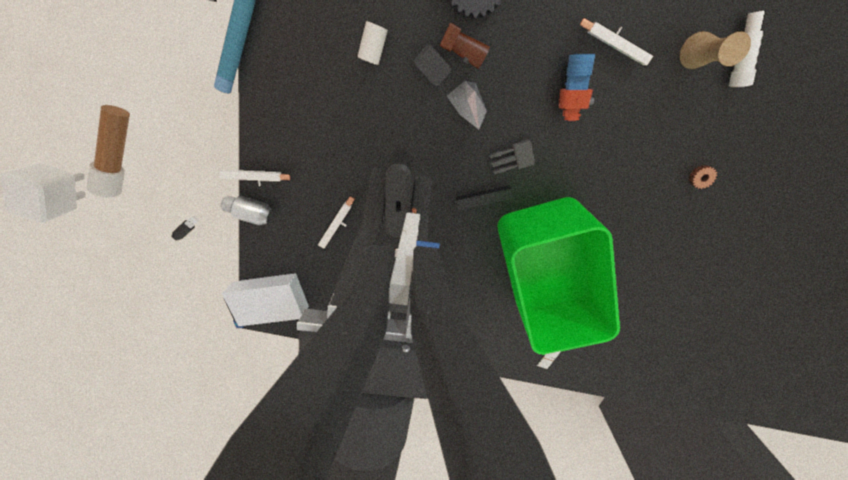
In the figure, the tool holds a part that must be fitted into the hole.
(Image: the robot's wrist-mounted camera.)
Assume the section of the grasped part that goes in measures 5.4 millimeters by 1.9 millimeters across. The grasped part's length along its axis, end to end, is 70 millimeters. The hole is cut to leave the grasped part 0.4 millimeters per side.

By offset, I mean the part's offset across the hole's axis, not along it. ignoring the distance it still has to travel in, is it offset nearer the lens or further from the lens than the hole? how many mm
further from the lens, 2.7 mm
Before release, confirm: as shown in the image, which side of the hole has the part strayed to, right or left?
Right
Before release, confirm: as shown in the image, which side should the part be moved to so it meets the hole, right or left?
Left
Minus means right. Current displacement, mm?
-8.0 mm
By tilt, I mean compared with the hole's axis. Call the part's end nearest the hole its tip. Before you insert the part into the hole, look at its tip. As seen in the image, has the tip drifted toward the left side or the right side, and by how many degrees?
The right side, 3.5 degrees
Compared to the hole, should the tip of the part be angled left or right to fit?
Left.
